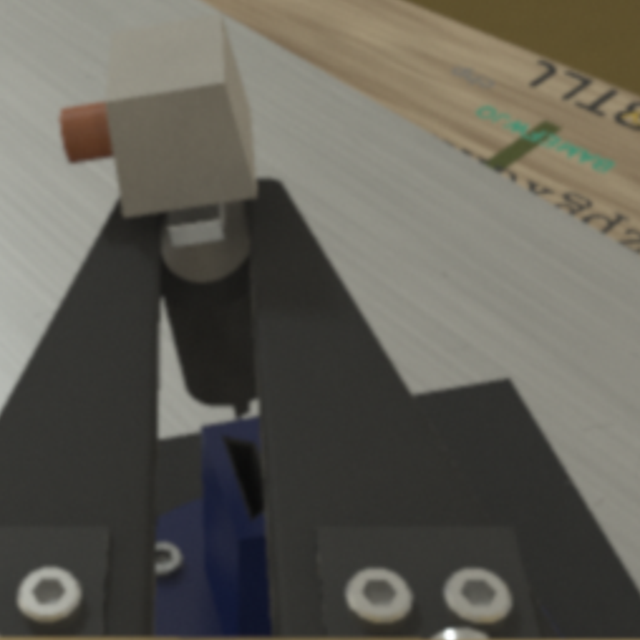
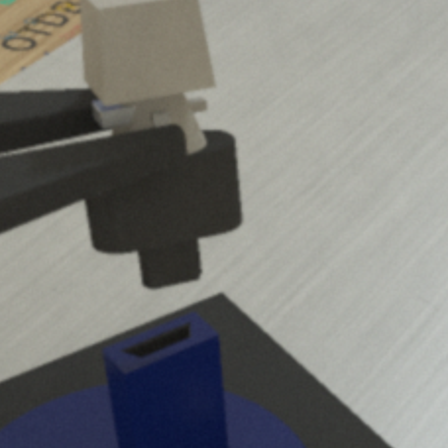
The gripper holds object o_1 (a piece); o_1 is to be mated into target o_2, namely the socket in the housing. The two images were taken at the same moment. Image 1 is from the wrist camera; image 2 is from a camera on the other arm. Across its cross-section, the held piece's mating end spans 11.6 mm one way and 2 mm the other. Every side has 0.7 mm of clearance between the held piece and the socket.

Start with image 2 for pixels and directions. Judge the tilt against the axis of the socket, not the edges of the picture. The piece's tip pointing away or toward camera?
toward
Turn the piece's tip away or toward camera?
away
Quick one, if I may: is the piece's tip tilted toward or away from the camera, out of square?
Toward
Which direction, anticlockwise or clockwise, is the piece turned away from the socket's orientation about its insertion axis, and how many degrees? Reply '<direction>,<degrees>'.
clockwise,13
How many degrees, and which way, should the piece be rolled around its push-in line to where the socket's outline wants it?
13° counterclockwise.
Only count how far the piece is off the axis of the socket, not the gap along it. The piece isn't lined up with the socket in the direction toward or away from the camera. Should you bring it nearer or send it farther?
Nearer
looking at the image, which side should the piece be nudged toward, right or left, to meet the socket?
left
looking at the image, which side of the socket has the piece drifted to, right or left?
right
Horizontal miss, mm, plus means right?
3.7 mm
